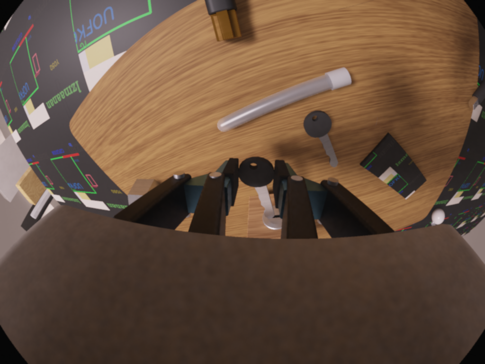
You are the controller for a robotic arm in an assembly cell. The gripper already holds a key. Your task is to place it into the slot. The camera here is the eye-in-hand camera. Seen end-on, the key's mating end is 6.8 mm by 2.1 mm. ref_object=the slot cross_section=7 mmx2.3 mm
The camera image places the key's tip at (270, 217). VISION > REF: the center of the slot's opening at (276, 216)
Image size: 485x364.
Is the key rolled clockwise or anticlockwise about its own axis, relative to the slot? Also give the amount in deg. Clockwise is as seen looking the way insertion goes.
Unclear from this view: probably between 24° clockwise and 5° anticlockwise. A closer look or another angle would help.

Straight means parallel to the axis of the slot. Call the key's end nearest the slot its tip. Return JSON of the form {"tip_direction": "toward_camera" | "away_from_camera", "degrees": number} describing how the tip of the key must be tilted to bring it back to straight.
{"tip_direction": "away_from_camera", "degrees": 2}

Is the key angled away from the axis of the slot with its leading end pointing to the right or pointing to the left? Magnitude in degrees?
3° right

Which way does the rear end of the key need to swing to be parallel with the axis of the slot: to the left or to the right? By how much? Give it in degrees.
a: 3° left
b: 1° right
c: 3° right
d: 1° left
c
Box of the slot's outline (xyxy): [271, 214, 281, 218]
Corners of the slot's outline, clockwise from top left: (271, 215), (281, 214), (281, 217), (271, 218)
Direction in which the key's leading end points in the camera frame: [0.28, 0.71, 0.65]
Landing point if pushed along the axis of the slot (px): (270, 220)
